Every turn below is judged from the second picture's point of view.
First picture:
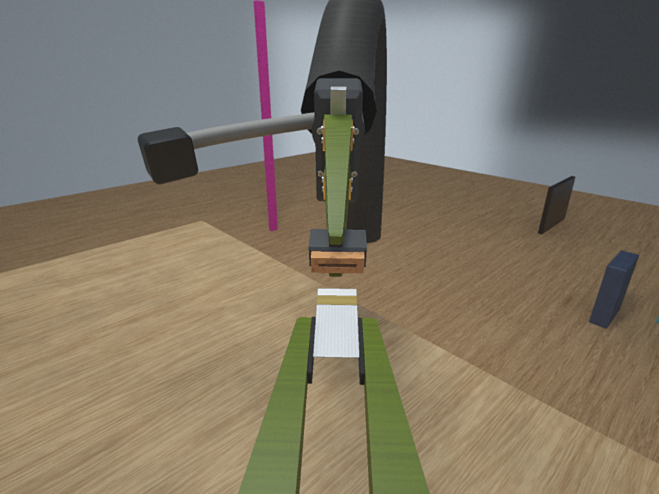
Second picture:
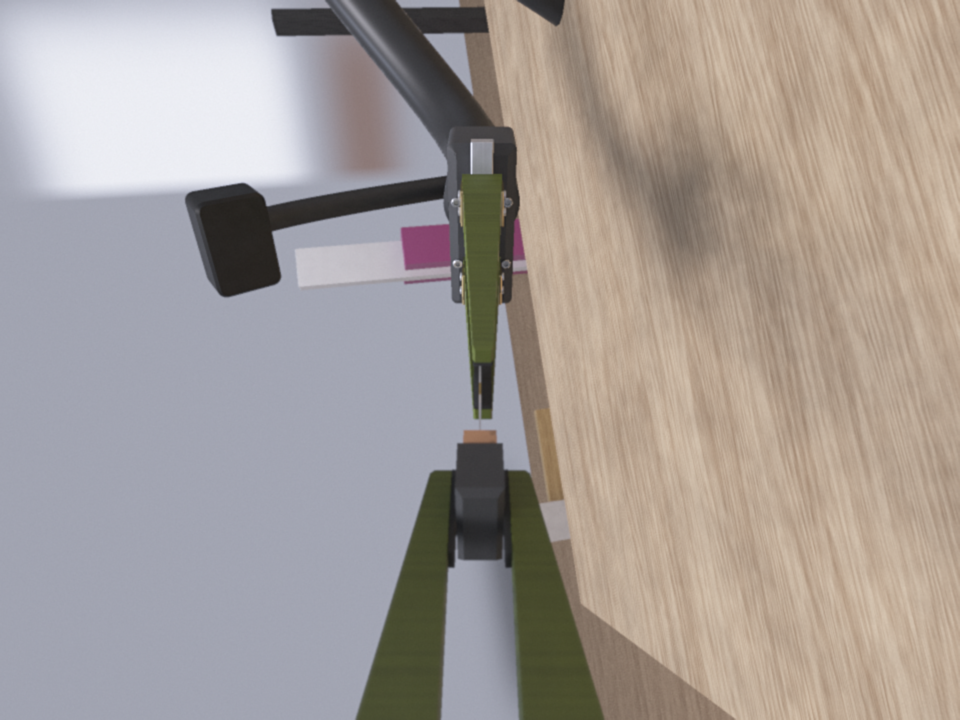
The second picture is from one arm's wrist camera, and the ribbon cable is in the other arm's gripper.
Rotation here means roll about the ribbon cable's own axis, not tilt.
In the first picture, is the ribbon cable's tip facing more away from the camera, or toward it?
away
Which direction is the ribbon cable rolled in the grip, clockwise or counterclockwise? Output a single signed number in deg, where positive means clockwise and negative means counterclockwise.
0
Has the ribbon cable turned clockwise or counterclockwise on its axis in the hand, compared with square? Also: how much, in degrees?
0°
